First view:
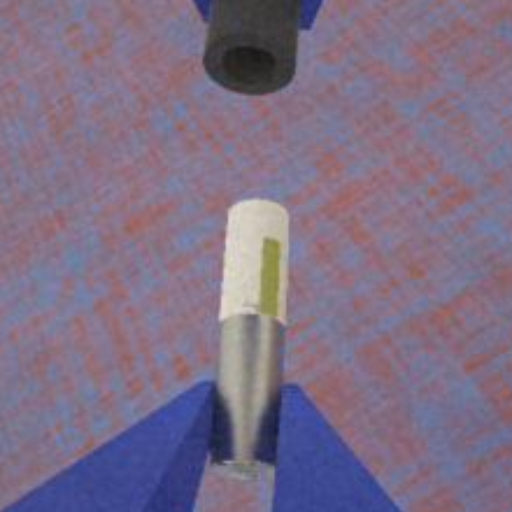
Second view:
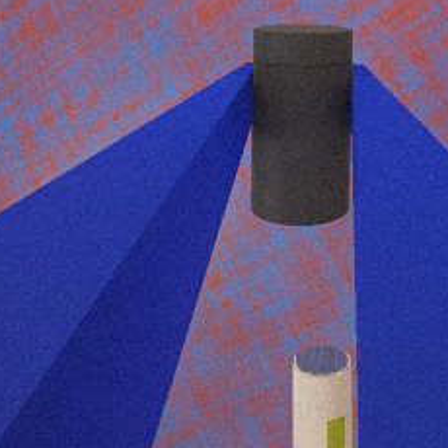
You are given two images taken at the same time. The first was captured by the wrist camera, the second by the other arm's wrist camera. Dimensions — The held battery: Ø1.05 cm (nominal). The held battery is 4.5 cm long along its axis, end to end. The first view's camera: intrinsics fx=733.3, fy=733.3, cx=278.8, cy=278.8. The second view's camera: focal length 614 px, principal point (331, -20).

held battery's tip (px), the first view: (258, 214)
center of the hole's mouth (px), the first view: (249, 66)
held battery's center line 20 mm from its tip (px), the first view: (252, 320)
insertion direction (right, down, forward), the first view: [0.07, -0.92, 0.39]
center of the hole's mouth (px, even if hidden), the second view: (300, 205)
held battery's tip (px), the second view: (321, 359)
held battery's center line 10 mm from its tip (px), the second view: (322, 417)
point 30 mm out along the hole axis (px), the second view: (297, 377)
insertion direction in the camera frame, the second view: [0.02, -1.00, -0.01]
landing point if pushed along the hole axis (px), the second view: (324, 199)
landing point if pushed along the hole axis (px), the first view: (271, 79)
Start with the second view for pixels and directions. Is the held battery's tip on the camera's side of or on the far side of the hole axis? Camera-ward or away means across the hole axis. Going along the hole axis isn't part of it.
far side
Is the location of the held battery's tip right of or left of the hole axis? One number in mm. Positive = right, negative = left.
4.3
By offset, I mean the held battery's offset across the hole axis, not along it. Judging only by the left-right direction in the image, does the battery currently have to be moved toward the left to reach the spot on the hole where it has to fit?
Yes
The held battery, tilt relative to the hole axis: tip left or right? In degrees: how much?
2° left
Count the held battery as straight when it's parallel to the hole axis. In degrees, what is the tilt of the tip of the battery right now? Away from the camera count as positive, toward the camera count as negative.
+5°
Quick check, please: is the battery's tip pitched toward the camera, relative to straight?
No
